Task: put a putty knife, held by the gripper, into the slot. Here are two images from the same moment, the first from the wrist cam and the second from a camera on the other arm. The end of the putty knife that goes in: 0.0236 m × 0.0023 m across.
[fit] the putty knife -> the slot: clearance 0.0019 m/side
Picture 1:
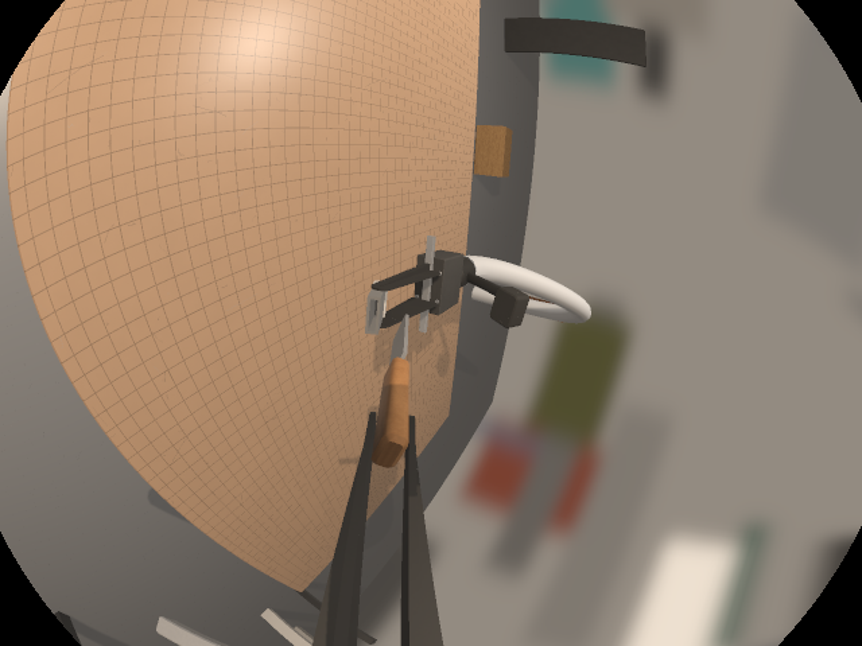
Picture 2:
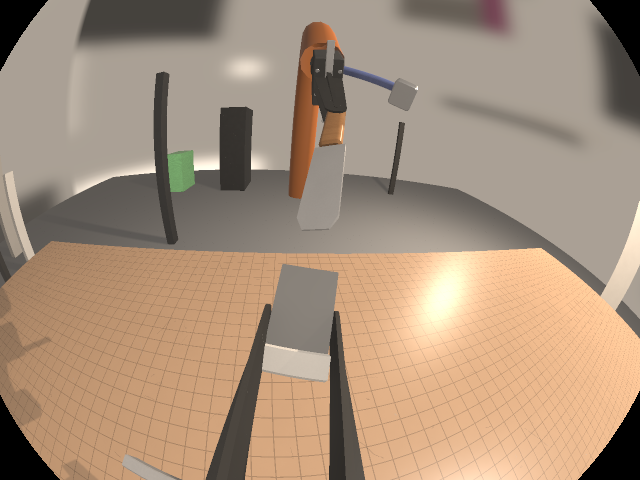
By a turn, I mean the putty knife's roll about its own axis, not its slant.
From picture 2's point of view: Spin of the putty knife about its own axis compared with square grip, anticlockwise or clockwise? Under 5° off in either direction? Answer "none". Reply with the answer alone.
Anticlockwise
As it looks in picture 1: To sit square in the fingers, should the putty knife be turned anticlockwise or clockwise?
Anticlockwise
